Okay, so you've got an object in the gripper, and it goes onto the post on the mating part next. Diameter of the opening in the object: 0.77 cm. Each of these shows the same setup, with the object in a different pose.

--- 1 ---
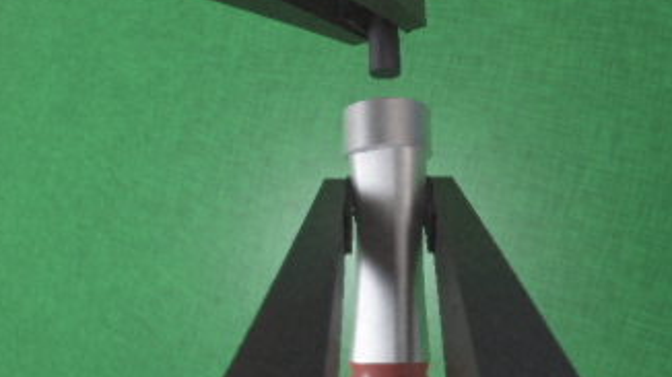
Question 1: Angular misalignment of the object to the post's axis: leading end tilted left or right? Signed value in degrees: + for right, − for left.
0
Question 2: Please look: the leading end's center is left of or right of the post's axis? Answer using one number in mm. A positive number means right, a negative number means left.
0.0
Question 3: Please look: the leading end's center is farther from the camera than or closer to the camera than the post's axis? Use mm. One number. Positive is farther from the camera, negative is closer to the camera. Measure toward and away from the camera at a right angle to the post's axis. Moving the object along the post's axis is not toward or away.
0.0
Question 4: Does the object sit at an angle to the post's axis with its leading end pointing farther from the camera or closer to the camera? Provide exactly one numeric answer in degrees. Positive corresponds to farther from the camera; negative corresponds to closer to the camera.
0
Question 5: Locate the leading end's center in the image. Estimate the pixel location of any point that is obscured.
[386, 111]

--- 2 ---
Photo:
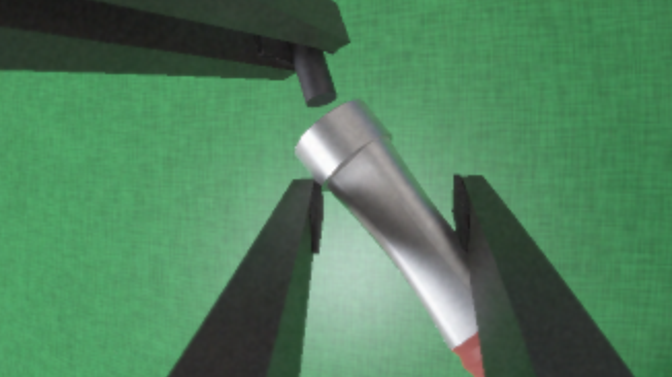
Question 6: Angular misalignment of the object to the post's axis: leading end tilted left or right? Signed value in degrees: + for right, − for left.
-21
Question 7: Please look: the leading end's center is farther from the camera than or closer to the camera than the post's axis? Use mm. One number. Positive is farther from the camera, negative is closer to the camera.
2.6
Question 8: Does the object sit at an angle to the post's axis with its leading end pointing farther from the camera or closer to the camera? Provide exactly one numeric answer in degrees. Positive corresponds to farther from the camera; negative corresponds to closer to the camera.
0
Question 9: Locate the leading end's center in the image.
[329, 128]
